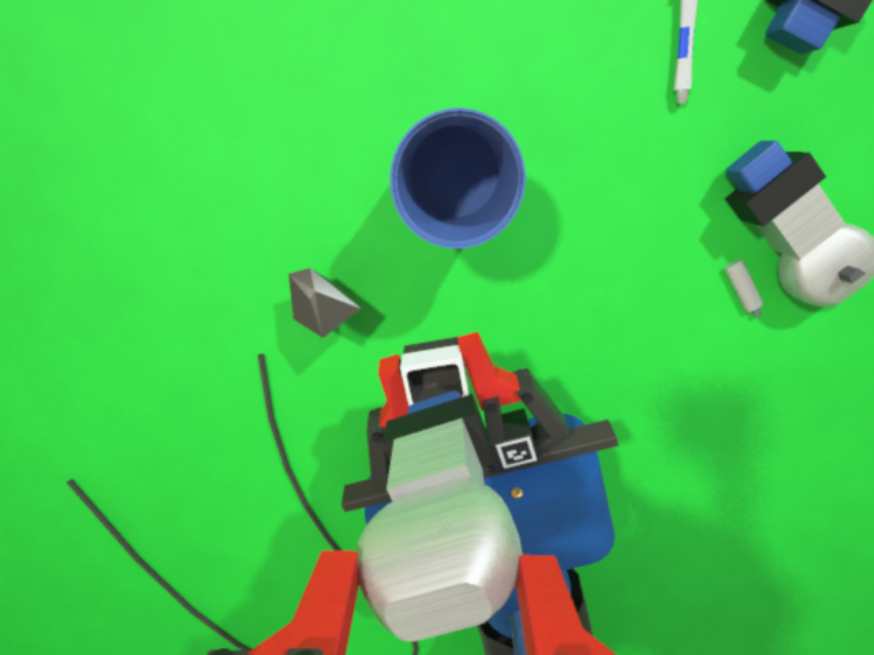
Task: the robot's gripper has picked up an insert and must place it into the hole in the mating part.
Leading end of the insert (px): x=438, y=412
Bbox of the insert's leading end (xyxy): [408, 389, 468, 435]
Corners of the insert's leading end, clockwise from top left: x=408, y=405, x=456, y=389, x=468, y=420, x=421, y=435
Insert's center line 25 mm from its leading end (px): x=438, y=451
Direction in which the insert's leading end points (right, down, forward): [0.01, -0.35, 0.94]
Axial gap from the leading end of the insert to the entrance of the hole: 11.3 mm
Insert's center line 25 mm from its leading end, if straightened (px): x=438, y=451
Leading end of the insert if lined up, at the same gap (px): x=434, y=398
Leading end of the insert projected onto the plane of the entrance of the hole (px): x=438, y=398
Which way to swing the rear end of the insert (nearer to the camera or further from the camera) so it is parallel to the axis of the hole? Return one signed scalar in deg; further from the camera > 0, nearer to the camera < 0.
0
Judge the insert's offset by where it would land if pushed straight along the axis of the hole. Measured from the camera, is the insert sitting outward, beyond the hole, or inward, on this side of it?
Outward
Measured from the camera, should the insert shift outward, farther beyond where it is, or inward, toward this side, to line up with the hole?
Inward
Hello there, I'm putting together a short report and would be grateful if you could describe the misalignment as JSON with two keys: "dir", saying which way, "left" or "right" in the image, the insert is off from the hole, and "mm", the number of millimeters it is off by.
{"dir": "right", "mm": 1.5}
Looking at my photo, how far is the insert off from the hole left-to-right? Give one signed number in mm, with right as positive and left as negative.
+1.5 mm
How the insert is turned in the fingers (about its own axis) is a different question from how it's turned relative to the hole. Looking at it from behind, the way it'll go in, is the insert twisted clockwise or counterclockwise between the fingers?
counterclockwise
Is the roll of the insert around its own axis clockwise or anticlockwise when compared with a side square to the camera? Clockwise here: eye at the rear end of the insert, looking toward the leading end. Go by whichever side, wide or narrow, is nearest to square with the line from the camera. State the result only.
Anticlockwise
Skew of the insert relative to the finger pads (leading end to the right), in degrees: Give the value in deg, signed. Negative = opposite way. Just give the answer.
-1
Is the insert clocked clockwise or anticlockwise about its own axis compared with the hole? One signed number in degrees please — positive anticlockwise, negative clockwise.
10
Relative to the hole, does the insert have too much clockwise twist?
No.
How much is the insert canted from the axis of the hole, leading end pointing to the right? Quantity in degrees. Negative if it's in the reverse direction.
0
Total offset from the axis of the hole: 6.3 mm
